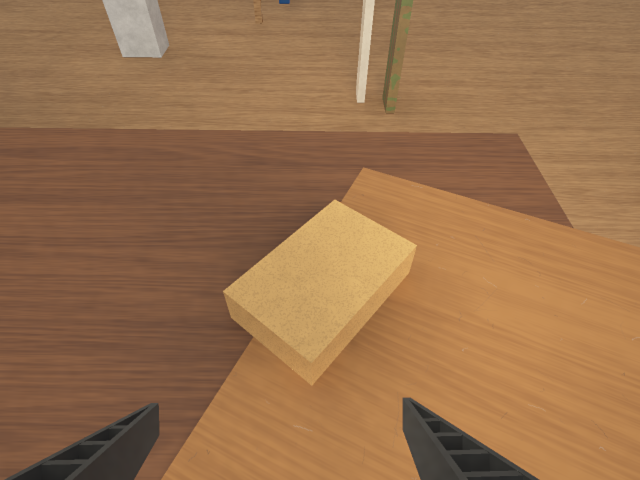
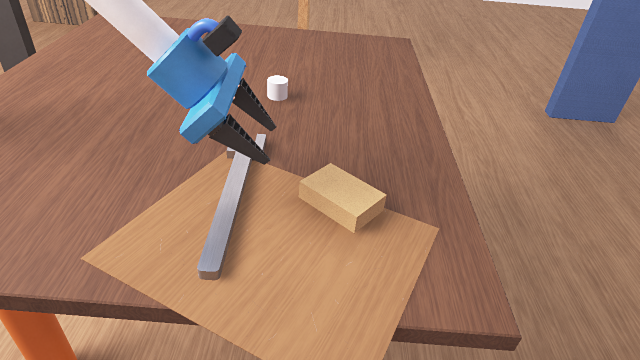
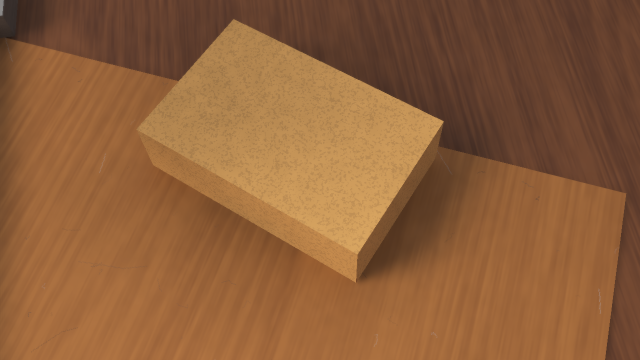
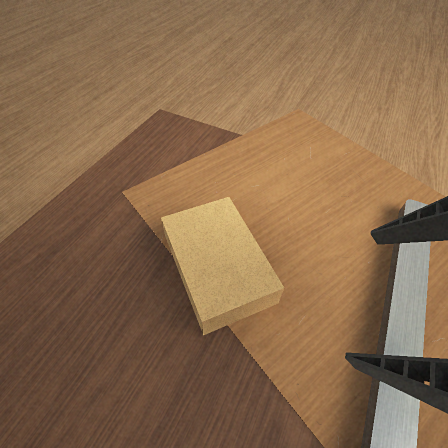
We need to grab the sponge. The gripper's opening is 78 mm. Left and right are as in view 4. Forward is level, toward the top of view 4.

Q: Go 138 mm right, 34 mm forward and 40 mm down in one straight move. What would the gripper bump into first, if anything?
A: Nothing
